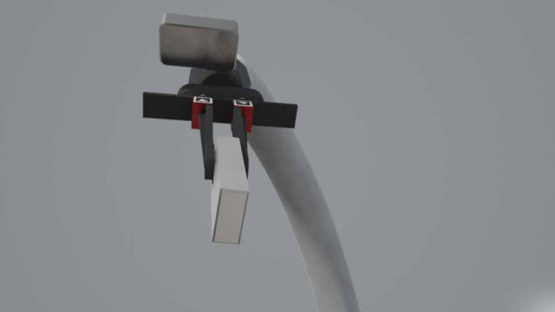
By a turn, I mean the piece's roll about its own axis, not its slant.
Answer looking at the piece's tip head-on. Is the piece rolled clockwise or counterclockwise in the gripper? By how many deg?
4 degrees clockwise

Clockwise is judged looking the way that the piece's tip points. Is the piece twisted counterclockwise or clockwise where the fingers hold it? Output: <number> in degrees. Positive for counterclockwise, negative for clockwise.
4

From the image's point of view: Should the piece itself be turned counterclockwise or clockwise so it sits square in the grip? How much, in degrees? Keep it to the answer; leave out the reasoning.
4 degrees counterclockwise

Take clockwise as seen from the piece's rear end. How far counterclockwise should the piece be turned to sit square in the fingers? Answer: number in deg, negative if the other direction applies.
-4
